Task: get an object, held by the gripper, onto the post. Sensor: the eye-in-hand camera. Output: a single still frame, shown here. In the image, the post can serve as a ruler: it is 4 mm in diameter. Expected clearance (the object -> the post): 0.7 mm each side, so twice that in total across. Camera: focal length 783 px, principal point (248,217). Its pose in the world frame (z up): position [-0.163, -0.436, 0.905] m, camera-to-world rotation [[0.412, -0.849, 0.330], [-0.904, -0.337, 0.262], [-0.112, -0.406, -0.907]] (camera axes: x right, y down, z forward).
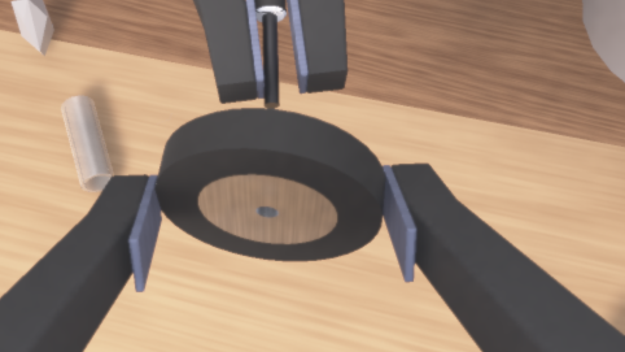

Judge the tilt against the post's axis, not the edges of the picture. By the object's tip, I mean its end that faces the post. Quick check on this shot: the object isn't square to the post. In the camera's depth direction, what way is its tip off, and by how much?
Away from the camera, 15°

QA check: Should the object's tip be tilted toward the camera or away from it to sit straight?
The tip should be tilted 15° toward the camera.

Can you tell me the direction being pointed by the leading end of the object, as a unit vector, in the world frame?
[0.96, 0.28, -0.08]

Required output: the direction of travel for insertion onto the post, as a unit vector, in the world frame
[0.90, 0.40, 0.19]

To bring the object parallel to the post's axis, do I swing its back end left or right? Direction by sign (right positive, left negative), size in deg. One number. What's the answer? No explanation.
9

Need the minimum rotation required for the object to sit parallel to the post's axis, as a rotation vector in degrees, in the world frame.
[5, -15, 8]
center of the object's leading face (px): (273,172)
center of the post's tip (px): (271,105)
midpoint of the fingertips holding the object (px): (270,192)
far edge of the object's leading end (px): (270,223)
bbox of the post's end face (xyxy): [264, 102, 279, 108]
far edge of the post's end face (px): (271,108)
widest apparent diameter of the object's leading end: 223 px
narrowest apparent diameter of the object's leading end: 116 px
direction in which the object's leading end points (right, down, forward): [0.15, -0.88, 0.46]
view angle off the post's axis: 69°
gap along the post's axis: 17.5 mm
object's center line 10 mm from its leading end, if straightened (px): (274,212)
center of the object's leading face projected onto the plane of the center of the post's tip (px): (271,105)
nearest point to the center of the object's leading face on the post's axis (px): (273,172)
